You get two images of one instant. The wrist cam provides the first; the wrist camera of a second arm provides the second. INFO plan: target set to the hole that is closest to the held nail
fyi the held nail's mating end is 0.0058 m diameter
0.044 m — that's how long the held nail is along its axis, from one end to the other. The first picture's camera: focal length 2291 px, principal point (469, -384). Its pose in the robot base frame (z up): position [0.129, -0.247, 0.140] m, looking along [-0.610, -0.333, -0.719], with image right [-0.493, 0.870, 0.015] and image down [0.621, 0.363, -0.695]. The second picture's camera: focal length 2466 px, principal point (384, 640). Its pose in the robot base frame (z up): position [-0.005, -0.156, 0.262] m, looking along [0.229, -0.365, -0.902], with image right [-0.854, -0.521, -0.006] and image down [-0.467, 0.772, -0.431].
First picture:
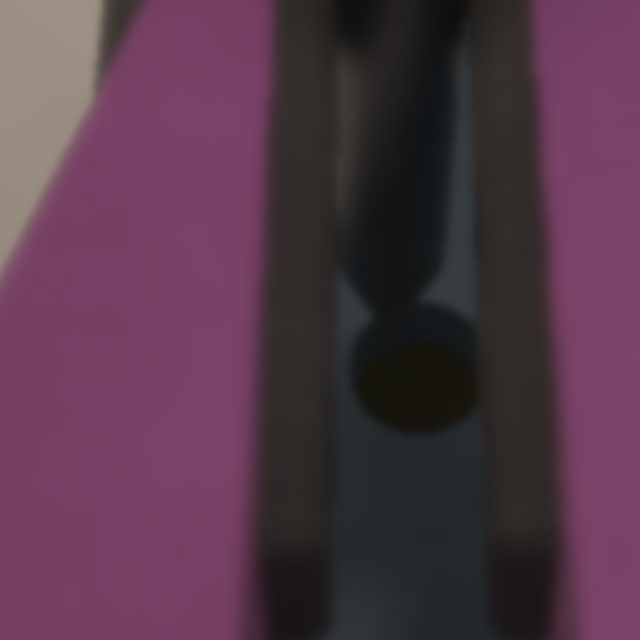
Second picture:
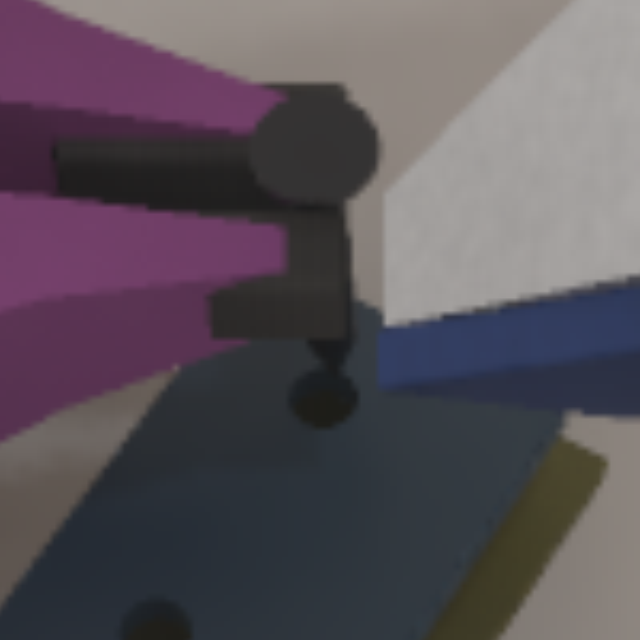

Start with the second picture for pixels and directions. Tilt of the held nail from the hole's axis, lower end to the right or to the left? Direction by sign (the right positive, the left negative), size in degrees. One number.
1.3
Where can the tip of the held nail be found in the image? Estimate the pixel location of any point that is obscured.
(334, 373)
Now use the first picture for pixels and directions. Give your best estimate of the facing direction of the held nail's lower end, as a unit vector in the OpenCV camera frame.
[-0.05, 0.68, 0.73]
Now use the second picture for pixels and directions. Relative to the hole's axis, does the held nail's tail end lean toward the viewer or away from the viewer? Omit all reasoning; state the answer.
toward
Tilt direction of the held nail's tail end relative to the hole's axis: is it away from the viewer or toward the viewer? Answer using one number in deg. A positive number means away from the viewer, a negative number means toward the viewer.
-1.8
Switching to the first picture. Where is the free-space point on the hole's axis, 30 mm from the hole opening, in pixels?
(419, 68)
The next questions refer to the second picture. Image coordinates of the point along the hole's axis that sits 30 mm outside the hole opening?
(315, 246)
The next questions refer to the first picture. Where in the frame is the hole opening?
(419, 366)
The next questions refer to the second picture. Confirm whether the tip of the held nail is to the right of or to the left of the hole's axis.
right
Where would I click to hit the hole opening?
(323, 398)
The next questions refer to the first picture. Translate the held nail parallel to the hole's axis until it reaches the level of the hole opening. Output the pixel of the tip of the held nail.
(387, 344)
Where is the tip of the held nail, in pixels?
(386, 324)
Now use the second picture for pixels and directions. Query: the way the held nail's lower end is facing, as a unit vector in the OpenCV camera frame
[0.03, 0.40, 0.92]
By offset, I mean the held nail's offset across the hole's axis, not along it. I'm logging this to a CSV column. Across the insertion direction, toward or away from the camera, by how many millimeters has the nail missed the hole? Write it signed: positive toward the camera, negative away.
-1.7
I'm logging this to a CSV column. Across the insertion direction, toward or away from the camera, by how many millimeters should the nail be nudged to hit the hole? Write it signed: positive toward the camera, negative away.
1.7
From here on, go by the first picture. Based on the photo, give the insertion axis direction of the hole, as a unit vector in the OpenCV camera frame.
[-0.01, 0.69, 0.72]
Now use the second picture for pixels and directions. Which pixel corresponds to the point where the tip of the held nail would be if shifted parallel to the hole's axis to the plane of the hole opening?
(335, 384)
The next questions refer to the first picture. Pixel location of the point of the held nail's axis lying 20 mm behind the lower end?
(395, 138)
